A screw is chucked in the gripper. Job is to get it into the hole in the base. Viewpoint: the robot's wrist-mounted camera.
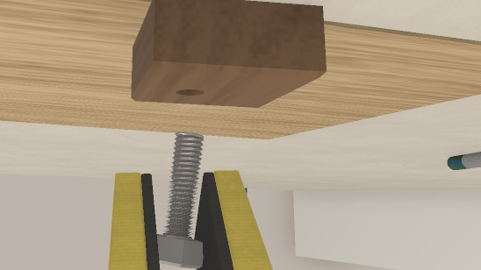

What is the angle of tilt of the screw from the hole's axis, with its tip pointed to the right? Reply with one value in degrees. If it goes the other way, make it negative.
6
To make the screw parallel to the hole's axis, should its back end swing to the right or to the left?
right
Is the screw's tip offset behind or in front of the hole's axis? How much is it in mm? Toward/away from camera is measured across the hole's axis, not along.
in front, 27 mm
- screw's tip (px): (189, 134)
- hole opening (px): (190, 92)
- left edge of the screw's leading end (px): (175, 132)
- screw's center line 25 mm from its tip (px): (174, 263)
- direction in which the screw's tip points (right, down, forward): [0.15, -0.96, 0.23]
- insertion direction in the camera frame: [0.04, -0.97, 0.23]
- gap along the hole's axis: 14 mm
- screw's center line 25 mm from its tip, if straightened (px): (189, 264)
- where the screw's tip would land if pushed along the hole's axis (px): (190, 65)
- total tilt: 6°
